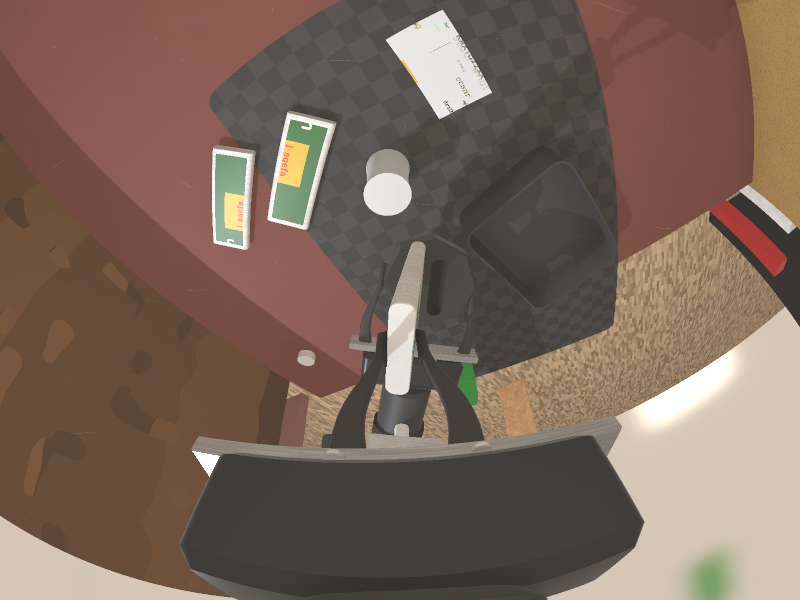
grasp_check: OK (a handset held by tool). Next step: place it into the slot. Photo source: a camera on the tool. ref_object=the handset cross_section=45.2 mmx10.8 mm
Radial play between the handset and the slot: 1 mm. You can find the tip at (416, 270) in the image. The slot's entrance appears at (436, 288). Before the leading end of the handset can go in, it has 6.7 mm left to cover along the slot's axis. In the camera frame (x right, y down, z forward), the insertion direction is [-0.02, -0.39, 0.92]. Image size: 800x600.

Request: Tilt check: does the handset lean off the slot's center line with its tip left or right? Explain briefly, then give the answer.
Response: Tip at (416, 270)
50 mm back along its center line: (411, 295)
If it were straight, that would be at (422, 295)
The difference has a component of 10.1 px left
At about 1.67 px/mm, that's 10.1 / 1.67 = 6.0 mm
Its rear end leans asin(6.0 / 50) = 7° that way, so its tip points right
Final answer: Right
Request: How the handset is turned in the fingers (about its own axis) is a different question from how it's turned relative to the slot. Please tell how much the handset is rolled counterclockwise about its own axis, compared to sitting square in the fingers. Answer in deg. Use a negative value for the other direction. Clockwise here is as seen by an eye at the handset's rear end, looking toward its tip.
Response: -6
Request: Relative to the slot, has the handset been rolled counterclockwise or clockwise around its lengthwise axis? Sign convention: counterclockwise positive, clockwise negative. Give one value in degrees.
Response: 1
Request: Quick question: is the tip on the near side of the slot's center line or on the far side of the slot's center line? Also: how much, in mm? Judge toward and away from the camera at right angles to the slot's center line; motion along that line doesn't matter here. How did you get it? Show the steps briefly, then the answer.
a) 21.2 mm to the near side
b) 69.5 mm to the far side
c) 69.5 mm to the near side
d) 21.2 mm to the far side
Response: Tip at (416, 270), slot at (436, 288)
Gap along the axis ≈ 6.7 mm
Pushed straight in, it lands at (415, 268)
Its miss has a component of 25.7 px to the near side
Scale that way ≈ 1.21 px/mm
Offset = 25.7 / 1.21 = 21.2 mm
Final answer: a
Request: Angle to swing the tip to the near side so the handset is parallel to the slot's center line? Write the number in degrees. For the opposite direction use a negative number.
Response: 2
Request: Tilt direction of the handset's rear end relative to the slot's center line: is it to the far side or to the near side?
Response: Near side
